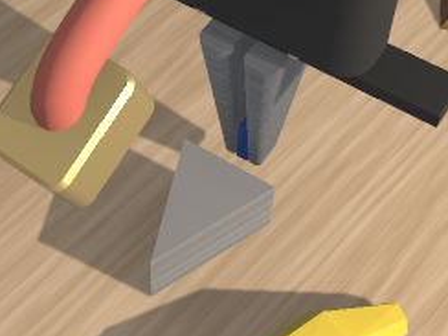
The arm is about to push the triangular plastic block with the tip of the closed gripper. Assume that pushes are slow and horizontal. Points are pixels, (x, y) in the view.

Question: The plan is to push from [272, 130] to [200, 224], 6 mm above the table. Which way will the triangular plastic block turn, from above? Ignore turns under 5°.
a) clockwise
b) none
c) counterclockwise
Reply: b
